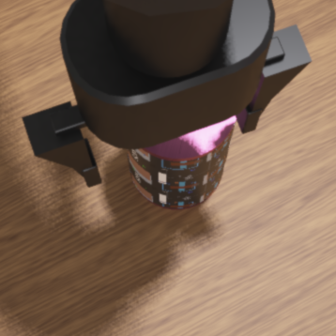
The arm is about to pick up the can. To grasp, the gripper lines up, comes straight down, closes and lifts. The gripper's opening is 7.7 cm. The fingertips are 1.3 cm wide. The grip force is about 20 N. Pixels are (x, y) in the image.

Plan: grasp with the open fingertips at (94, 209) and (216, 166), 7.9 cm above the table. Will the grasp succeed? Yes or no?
No
